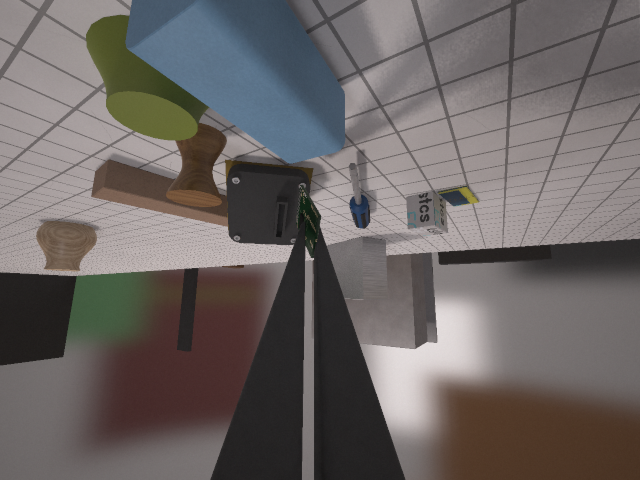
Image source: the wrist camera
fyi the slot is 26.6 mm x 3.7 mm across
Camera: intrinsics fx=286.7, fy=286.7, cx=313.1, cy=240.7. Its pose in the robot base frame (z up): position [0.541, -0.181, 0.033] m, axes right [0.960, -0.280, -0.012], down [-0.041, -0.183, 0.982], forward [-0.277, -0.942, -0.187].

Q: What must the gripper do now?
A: Tilt the held module's back end 10° left and 6° away from the camera, pivoting on its leading end. Shift the held module 12.0 mm left and 17.9 mm away from the camera. Then slide it straight in.
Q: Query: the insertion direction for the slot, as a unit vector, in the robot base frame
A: [-0.28, -0.54, -0.80]
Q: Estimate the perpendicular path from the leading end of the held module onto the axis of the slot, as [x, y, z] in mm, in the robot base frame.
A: [-15.1, -9.8, 11.9]
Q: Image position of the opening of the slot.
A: (280, 221)
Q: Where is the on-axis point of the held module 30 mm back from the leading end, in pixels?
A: (313, 233)
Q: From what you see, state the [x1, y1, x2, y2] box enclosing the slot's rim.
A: [275, 204, 285, 237]
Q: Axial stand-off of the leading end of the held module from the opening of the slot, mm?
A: 8.1 mm
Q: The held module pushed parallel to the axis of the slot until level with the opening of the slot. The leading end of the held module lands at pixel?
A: (298, 196)
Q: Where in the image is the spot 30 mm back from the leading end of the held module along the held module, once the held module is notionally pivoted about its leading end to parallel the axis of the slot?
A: (303, 239)
